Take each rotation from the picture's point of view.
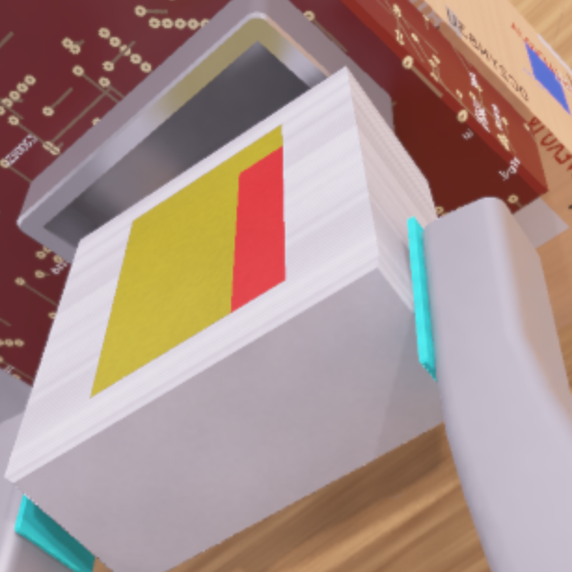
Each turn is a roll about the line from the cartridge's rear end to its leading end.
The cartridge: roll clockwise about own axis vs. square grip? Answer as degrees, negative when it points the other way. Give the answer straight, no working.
-2
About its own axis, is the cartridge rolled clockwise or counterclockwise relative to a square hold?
counterclockwise
